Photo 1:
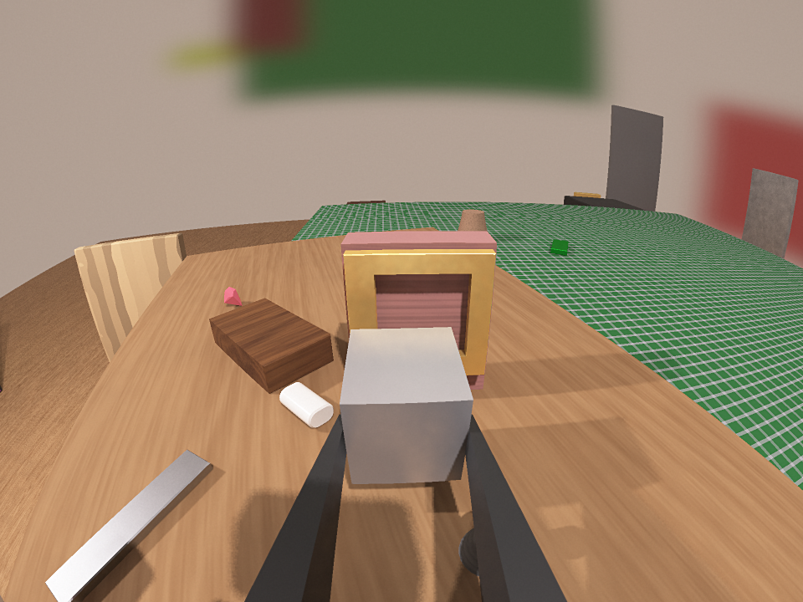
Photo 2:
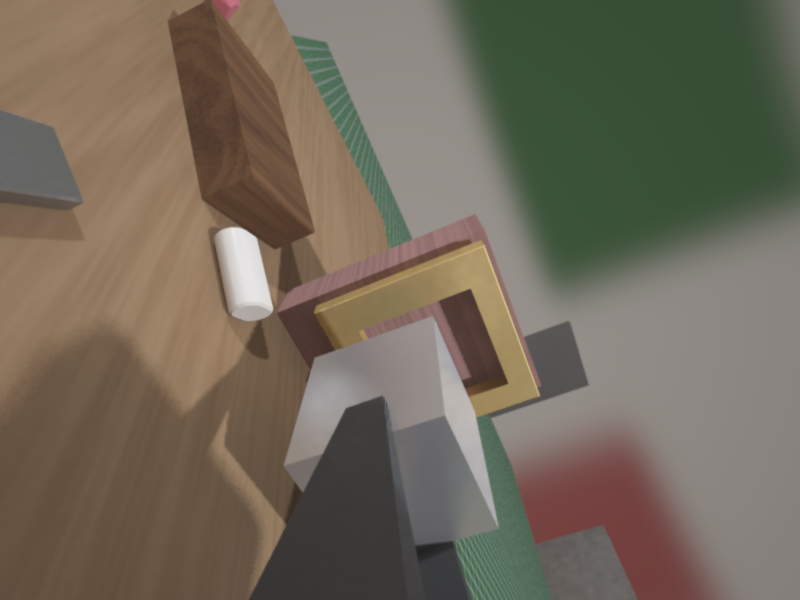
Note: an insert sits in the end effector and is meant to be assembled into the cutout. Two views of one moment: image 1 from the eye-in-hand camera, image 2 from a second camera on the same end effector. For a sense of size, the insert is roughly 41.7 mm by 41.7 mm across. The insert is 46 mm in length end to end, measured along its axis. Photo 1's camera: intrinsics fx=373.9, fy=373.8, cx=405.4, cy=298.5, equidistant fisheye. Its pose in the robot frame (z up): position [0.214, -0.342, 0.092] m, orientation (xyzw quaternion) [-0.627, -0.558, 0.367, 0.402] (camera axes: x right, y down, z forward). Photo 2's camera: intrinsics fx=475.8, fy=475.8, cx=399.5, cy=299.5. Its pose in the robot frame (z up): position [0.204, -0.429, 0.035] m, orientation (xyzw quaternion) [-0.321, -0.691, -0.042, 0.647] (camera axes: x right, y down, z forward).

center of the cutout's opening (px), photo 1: (422, 318)
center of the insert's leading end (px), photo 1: (401, 369)
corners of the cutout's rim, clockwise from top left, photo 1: (373, 274), (471, 273), (466, 356), (378, 357)
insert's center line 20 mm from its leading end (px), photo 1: (403, 398)
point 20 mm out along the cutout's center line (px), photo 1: (424, 338)
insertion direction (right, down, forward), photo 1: [0.00, -0.41, 0.91]
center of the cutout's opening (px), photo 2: (435, 358)
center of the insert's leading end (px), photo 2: (397, 385)
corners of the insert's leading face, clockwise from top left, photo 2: (314, 357), (433, 315), (474, 411), (366, 445)
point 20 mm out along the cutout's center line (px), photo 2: (439, 387)
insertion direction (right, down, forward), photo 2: [0.00, -0.41, 0.91]
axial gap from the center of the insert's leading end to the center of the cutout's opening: 26.0 mm
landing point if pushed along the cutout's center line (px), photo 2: (397, 347)
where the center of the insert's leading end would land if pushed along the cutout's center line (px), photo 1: (401, 339)
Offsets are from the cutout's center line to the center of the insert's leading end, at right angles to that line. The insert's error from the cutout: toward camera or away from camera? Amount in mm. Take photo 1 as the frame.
Away from camera, 11.7 mm.
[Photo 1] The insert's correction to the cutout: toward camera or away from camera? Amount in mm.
Toward camera, 11.7 mm.
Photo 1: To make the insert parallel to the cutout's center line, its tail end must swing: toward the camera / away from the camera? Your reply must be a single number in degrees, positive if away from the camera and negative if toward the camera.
-1
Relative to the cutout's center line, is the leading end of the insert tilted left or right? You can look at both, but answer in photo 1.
left
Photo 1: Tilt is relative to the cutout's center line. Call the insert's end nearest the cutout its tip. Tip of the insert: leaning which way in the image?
Left
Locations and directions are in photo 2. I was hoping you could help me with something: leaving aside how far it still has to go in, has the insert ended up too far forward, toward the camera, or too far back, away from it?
forward
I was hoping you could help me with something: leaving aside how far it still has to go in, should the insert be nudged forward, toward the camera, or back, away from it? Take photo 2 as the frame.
back
